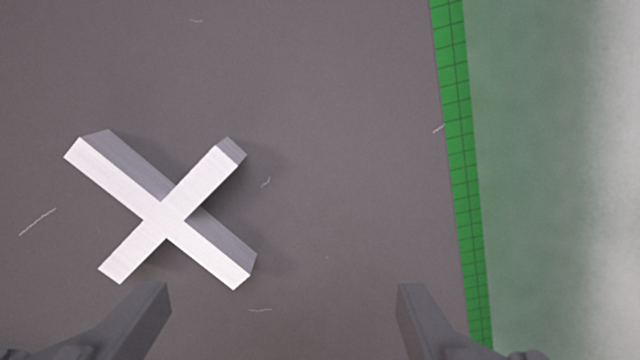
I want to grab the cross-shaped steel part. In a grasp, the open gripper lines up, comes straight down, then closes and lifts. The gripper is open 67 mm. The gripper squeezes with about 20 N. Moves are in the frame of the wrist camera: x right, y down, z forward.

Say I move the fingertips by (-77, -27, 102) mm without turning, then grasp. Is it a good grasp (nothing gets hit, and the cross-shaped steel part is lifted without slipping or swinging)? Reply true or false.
true

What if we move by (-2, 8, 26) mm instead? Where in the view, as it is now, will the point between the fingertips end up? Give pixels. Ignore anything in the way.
(286, 292)
